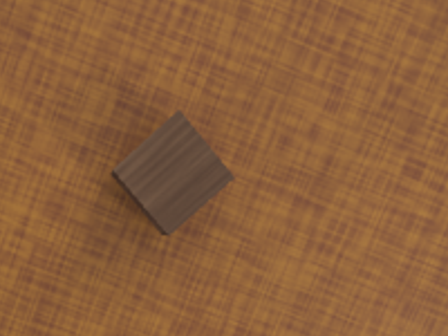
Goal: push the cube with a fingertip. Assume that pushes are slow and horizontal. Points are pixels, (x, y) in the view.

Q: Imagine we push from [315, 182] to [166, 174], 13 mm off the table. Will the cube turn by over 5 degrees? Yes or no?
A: No
